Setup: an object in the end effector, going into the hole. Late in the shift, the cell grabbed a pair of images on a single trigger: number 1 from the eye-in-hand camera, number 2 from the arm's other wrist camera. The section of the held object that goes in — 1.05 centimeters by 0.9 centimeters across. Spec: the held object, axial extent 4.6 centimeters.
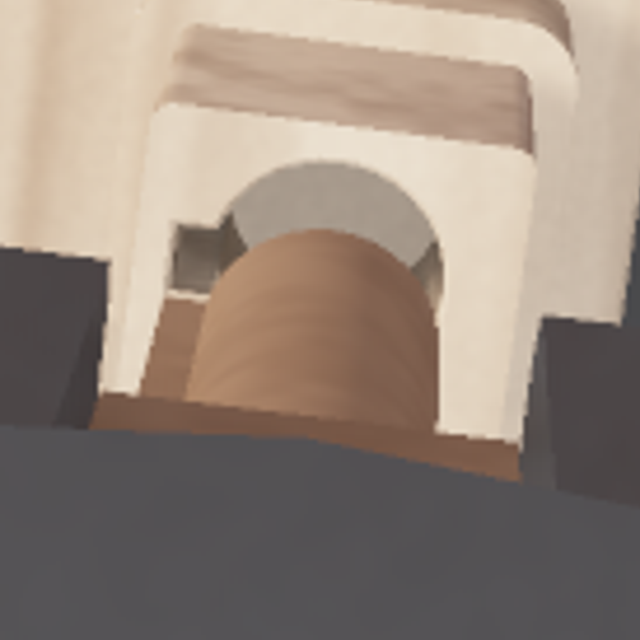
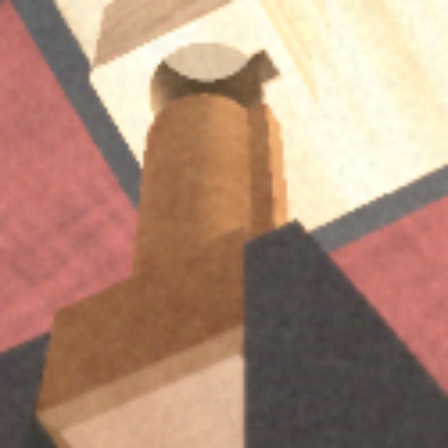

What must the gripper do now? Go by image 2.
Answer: It's lined up and straight, so slide it straight in.
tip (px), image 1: (319, 346)
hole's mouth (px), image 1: (326, 278)
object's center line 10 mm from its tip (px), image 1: (309, 418)
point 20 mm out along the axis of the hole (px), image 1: (308, 413)
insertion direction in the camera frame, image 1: [-0.03, -0.21, 0.98]
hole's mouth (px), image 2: (205, 95)
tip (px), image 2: (204, 147)
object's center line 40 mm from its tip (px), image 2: (199, 415)
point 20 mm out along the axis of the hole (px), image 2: (203, 194)
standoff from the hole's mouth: 11.0 mm
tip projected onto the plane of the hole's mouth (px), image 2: (205, 96)
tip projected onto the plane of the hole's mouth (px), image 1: (328, 276)
